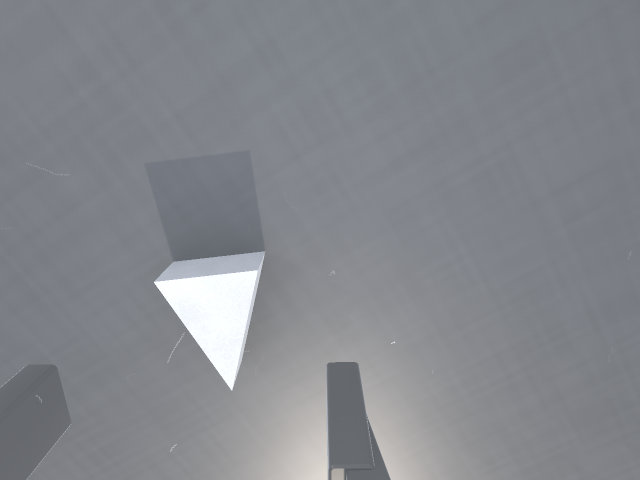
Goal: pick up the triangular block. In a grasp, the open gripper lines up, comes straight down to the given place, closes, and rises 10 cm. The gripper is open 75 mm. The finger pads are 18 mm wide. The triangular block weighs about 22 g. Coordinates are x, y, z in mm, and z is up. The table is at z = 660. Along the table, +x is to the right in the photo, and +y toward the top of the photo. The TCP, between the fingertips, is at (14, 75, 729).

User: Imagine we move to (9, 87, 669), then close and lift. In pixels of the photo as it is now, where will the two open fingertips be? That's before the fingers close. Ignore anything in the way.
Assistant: (135, 273) and (312, 271)

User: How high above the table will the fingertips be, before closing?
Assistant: 9 mm

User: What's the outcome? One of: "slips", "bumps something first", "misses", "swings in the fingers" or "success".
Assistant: success

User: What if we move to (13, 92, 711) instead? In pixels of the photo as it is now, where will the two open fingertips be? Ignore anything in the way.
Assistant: (85, 311) and (323, 309)

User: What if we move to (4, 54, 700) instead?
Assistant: (96, 388) and (296, 386)
